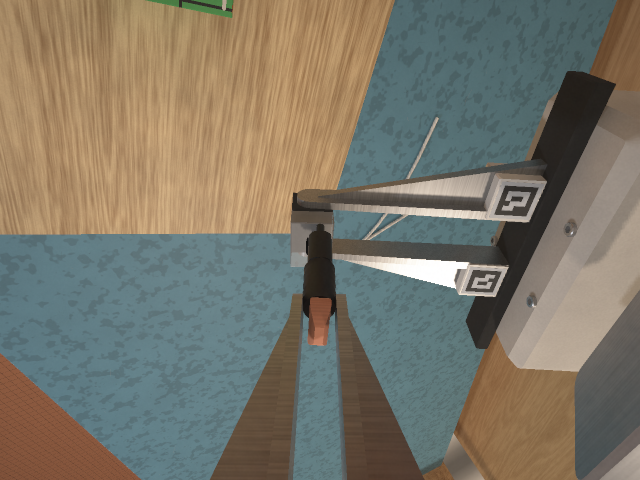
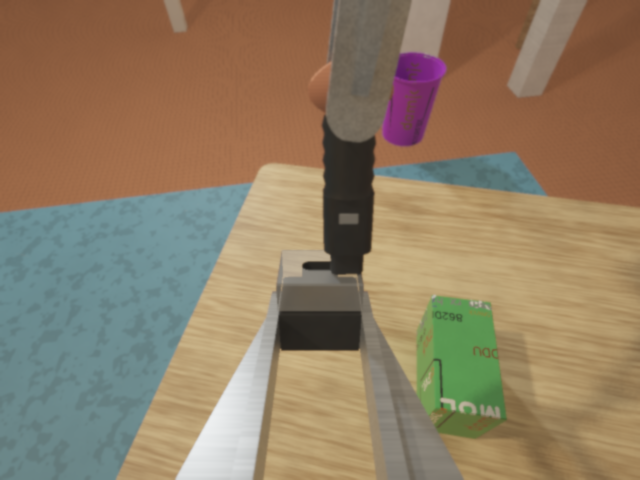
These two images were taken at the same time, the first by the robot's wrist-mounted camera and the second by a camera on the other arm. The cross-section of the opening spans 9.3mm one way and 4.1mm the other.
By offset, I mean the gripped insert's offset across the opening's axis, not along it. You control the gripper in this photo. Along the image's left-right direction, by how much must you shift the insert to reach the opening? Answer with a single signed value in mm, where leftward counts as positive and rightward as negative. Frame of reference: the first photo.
+3 mm

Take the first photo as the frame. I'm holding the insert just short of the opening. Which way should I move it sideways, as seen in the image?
Left.

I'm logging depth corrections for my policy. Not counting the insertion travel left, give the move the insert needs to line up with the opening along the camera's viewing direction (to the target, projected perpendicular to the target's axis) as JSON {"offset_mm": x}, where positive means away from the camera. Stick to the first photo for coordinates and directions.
{"offset_mm": 6}
